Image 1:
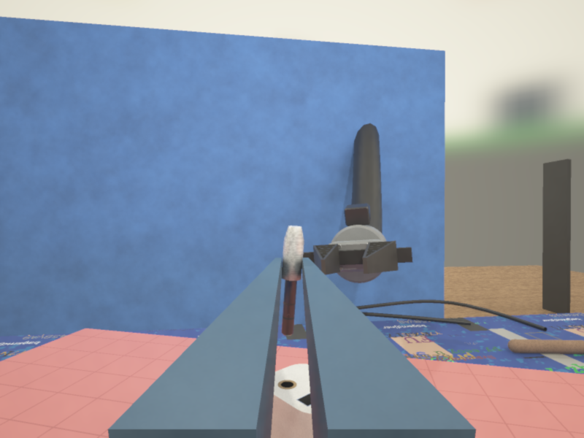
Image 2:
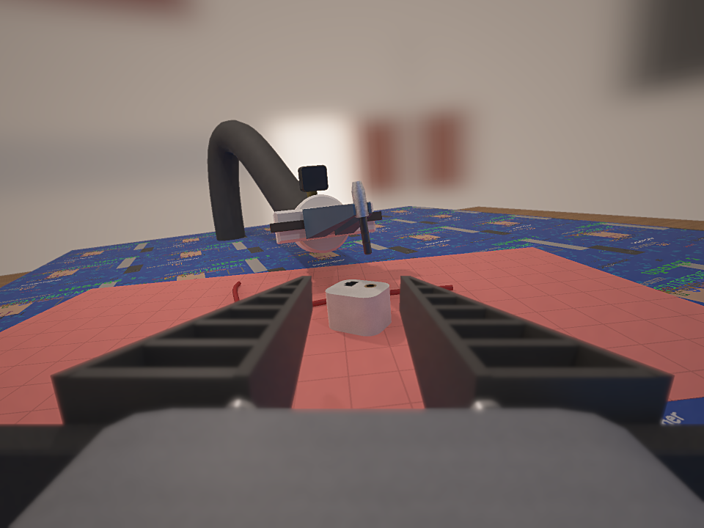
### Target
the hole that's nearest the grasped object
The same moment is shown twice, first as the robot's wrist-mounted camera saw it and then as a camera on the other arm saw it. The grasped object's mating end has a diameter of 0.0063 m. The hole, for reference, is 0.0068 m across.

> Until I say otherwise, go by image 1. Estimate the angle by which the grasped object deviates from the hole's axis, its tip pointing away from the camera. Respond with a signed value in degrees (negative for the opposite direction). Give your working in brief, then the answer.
If it were straight, the grasped object would be seen about 71° from end-on
It's seen about 67° from end-on
Its rear end leans 71 - 67 = 4° toward the camera, so its tip points away from the camera
Final answer: 4
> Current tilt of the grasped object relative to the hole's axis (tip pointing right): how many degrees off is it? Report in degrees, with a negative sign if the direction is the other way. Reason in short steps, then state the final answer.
Tip at (287, 334)
50 mm back along its center line: (294, 239)
If it were straight, that would be at (287, 238)
The difference has a component of 6.5 px right
At about 1.93 px/mm, that's 6.5 / 1.93 = 3.4 mm
Its rear end leans asin(3.4 / 50) = 4° that way, so its tip points left
Final answer: -4
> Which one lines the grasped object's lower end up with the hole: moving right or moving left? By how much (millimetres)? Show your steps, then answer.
Tip at (287, 334), hole at (287, 384)
Gap along the axis ≈ 26.4 mm
Pushed straight in, it lands at (287, 384)
Its miss has a component of 0.2 px left
Scale that way ≈ 1.91 px/mm
Offset = 0.2 / 1.91 = 0.1 mm
Final answer: right, 0.1 mm
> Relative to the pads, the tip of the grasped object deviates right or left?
left
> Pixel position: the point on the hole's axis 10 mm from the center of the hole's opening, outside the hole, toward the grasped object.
(287, 365)
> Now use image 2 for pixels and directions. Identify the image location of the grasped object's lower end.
(368, 254)
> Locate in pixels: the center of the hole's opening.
(370, 285)
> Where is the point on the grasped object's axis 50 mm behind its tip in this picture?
(358, 190)
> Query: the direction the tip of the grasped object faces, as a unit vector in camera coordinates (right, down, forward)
[0.17, 0.97, 0.20]
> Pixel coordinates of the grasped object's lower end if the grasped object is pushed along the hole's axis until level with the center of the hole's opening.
(370, 285)
